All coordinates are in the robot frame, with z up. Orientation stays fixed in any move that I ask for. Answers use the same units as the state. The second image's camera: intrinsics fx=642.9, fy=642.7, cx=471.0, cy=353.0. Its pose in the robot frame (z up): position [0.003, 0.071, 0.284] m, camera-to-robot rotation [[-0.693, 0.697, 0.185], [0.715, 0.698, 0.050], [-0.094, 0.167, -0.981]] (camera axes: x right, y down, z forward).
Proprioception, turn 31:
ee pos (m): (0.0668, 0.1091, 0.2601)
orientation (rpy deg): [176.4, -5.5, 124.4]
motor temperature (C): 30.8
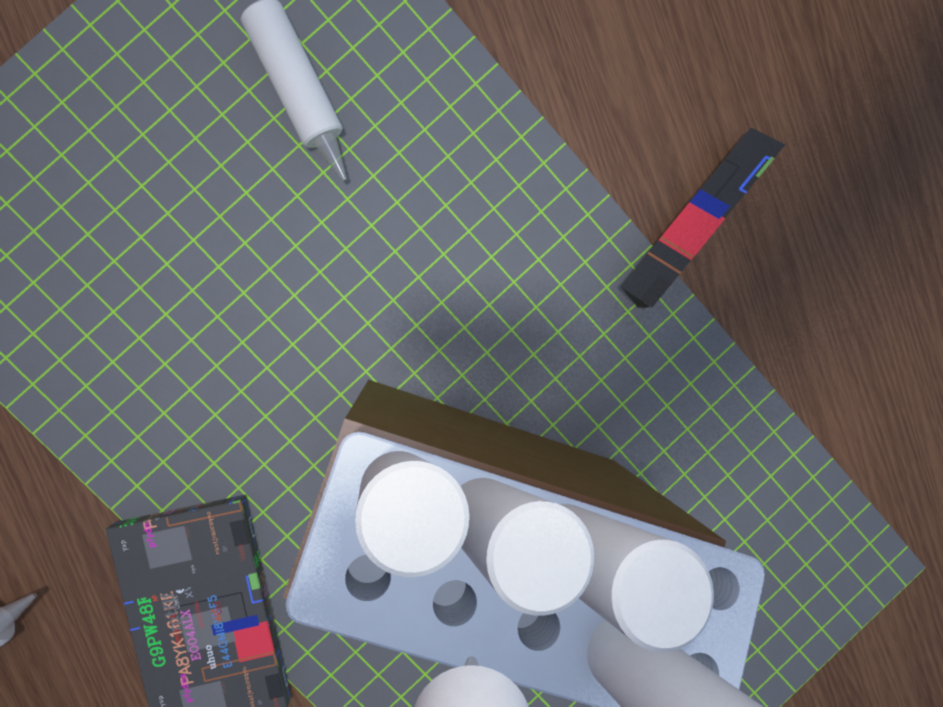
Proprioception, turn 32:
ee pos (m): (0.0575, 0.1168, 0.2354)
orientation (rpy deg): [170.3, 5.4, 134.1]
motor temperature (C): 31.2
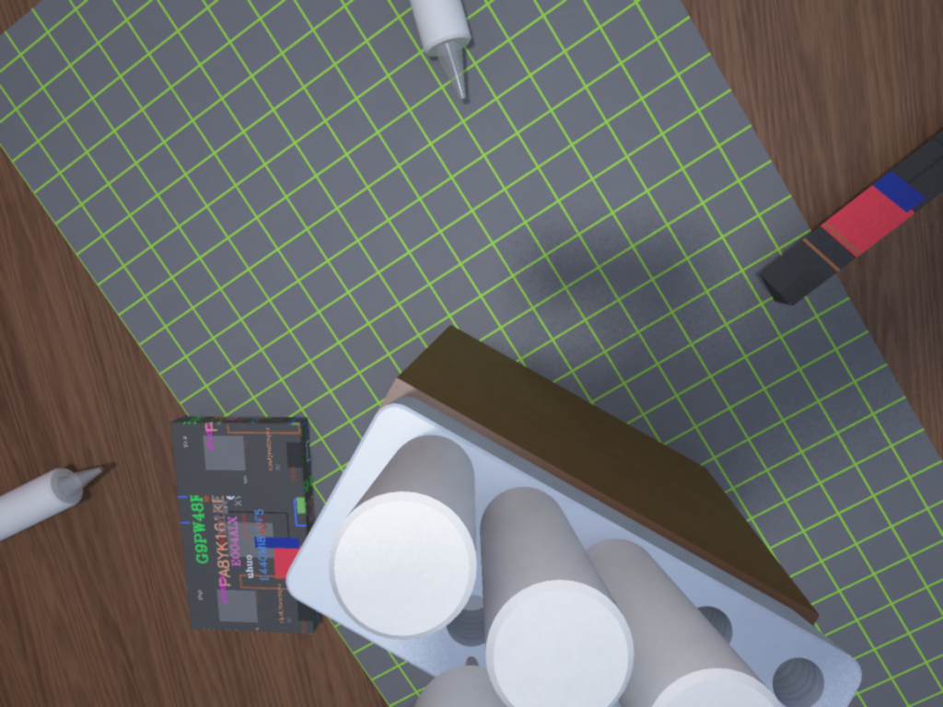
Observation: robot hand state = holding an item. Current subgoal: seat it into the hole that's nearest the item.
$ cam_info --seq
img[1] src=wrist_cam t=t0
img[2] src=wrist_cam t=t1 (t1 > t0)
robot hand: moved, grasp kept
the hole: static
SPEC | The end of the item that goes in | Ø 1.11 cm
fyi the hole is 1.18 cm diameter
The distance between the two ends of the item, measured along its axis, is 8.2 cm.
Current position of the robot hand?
(0.0575, 0.1168, 0.2354)
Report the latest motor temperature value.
31.2 C
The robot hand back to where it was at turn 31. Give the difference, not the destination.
(0.0093, -0.0077, 0.0247)
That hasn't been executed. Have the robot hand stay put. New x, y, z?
(0.0575, 0.1168, 0.2354)
